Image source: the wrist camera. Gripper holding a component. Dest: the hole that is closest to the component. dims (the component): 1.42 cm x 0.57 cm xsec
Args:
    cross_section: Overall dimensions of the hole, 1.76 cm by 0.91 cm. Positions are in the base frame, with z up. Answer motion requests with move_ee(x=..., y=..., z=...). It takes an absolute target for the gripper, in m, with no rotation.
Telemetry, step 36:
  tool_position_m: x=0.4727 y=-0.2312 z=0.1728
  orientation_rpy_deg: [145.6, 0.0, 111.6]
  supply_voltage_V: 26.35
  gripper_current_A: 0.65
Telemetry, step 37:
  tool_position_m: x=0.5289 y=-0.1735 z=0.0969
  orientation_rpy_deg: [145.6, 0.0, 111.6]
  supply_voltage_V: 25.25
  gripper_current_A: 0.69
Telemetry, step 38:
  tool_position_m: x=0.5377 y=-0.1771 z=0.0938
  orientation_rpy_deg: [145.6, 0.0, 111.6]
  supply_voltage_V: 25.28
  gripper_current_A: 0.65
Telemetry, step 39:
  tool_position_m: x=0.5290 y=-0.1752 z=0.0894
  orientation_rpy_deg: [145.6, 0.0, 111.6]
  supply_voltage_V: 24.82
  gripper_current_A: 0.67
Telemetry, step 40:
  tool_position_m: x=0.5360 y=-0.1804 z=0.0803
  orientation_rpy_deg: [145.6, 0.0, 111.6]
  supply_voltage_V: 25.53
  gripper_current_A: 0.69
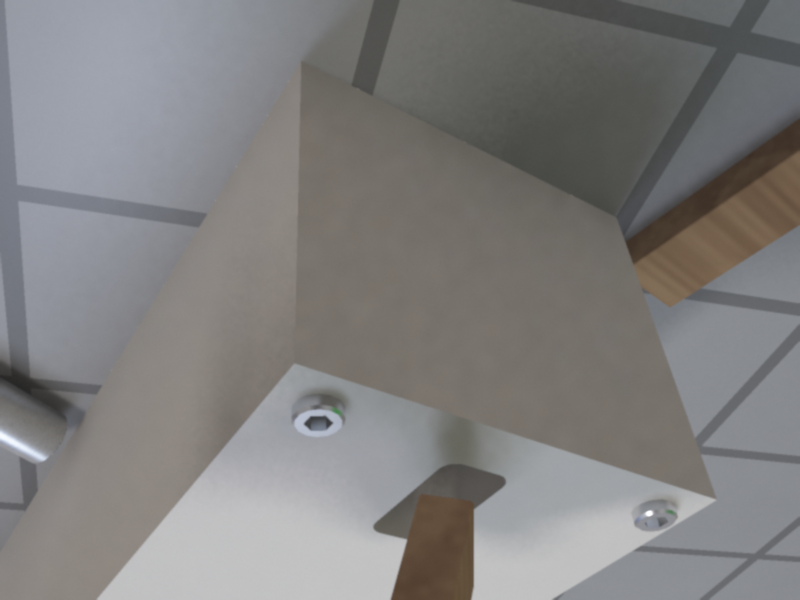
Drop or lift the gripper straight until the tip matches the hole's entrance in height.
move_ee(x=0.5360, y=-0.1804, z=0.0732)
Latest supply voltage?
25.53 V
